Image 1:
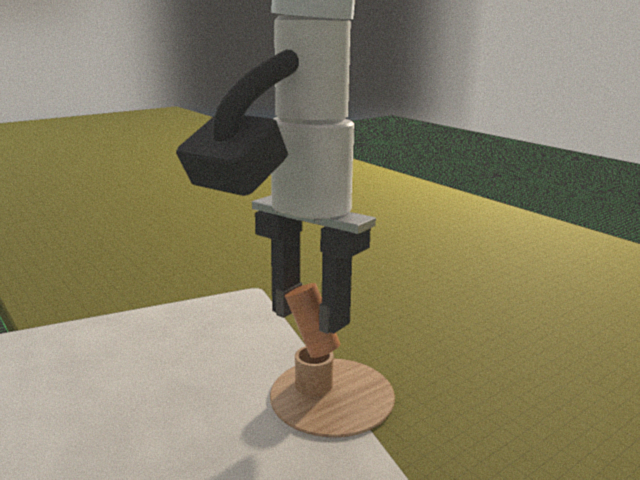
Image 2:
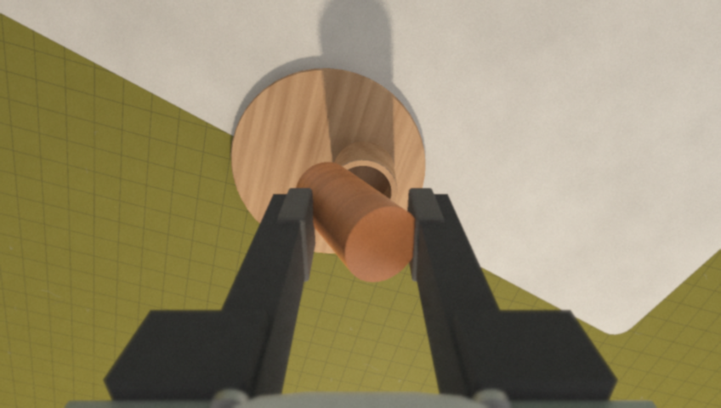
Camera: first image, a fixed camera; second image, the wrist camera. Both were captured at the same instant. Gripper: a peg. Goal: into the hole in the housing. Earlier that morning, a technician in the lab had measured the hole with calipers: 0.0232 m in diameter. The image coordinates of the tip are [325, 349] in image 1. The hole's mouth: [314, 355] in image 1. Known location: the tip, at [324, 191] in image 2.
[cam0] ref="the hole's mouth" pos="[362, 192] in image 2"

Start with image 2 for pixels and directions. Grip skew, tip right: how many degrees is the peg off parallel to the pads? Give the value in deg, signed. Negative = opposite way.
-25
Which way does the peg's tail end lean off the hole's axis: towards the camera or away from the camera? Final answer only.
towards
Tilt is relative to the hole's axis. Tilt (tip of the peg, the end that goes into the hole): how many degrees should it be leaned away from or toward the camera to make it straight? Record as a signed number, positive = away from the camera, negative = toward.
-7°
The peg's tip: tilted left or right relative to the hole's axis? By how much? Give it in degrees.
26° left
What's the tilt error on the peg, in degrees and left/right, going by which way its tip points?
26° left
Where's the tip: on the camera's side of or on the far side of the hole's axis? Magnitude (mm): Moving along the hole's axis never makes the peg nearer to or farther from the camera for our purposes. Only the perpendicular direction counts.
3.6 mm to the camera's side
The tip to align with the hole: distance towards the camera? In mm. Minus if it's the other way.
-3.6
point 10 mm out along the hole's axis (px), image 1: [314, 343]
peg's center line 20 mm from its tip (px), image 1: [314, 323]
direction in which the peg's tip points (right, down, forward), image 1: [0.37, 0.92, 0.11]
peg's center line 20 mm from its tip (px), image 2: [346, 211]
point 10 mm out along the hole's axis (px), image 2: [362, 203]
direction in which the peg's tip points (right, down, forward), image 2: [-0.42, -0.35, 0.84]
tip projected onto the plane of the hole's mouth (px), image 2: [328, 179]
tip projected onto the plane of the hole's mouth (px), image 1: [324, 365]
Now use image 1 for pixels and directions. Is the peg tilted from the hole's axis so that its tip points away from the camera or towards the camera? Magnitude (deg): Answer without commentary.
15° towards
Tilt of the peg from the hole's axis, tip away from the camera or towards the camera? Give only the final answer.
towards
